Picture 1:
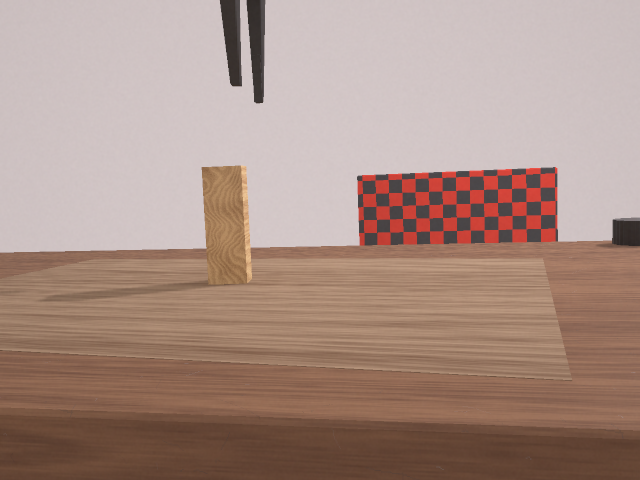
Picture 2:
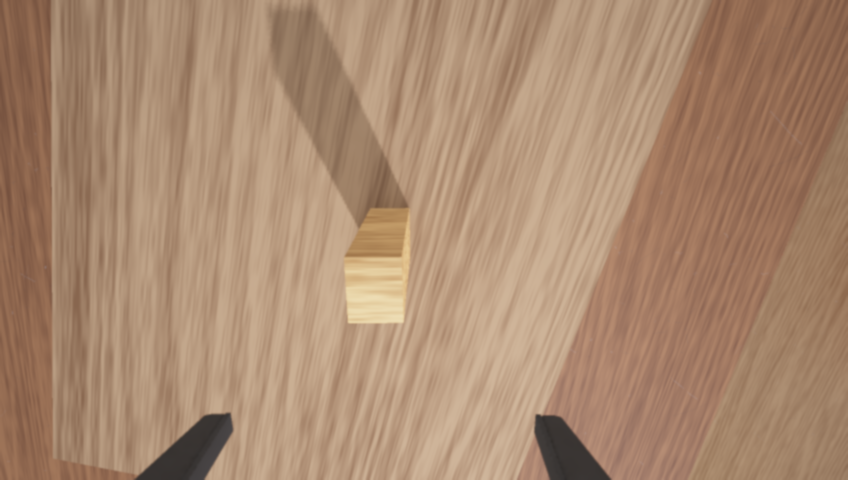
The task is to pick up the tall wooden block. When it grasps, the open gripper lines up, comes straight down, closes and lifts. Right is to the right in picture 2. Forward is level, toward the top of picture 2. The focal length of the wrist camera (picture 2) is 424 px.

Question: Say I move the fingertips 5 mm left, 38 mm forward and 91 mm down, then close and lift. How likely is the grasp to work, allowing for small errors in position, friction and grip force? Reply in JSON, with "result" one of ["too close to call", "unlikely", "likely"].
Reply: {"result": "too close to call"}
